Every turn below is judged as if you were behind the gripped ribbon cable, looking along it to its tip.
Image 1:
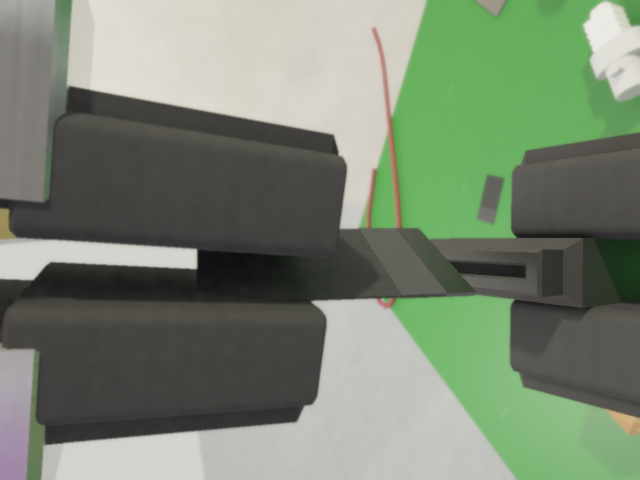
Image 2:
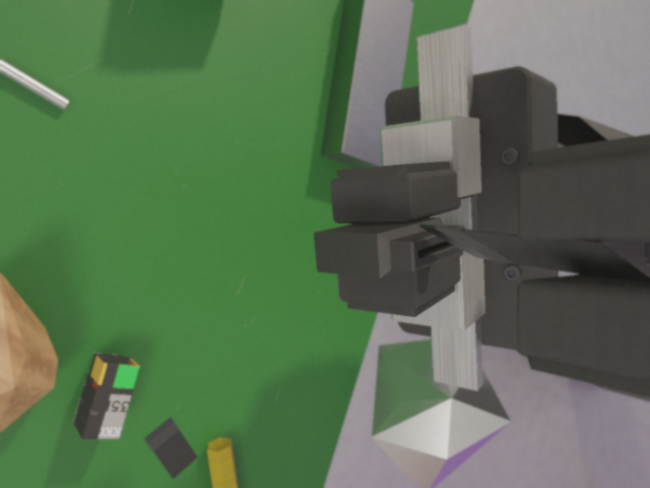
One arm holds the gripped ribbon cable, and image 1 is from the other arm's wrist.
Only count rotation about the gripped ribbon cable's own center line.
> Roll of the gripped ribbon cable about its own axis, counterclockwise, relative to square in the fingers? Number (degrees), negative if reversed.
-21
